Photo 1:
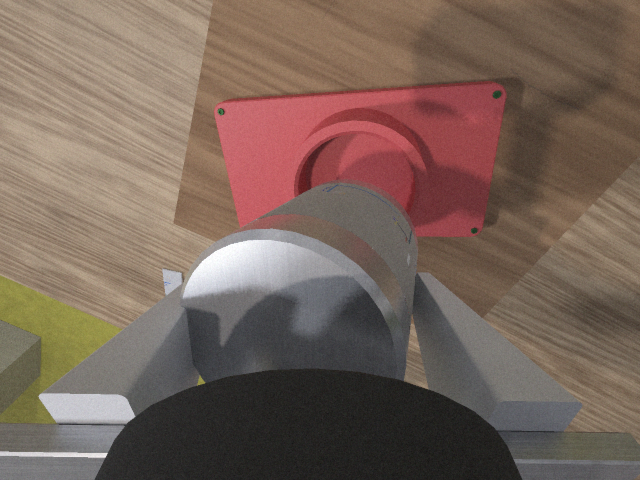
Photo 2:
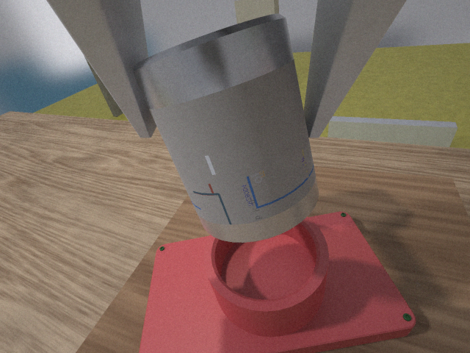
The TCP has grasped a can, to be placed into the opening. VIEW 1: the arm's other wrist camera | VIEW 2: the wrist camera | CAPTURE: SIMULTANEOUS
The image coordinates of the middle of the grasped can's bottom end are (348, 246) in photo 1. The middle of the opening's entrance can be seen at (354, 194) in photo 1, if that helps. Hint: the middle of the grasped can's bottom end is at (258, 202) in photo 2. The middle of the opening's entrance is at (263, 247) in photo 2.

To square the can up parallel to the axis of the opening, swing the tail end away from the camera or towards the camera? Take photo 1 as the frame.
Away
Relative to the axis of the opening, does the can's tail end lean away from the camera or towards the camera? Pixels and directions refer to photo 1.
Towards
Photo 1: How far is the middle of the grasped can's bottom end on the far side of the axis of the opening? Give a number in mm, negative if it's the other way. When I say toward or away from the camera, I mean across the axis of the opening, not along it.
5.6
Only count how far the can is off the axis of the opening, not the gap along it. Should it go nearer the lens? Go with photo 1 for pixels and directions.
Yes
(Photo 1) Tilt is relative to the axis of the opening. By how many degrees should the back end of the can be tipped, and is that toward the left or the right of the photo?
10°, toward the right.
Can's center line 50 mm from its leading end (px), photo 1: (313, 297)
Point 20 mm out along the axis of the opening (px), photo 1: (352, 210)
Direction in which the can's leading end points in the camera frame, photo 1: [0.30, -0.31, 0.90]
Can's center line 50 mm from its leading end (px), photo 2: (228, 110)
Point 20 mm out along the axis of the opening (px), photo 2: (261, 227)
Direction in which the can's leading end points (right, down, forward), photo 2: [0.30, 0.85, 0.43]
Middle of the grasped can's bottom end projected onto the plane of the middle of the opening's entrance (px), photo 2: (265, 254)
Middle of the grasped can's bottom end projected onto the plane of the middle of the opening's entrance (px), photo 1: (354, 203)
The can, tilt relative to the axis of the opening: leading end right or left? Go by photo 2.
Right
